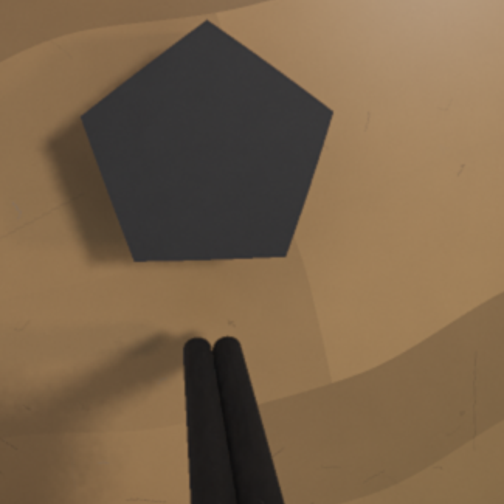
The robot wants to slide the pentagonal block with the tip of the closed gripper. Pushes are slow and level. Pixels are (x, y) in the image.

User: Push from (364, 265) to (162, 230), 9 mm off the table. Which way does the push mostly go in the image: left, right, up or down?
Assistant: left

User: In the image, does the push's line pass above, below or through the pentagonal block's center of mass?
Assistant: Below it

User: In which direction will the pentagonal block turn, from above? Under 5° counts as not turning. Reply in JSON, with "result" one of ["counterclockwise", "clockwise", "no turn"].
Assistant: {"result": "clockwise"}
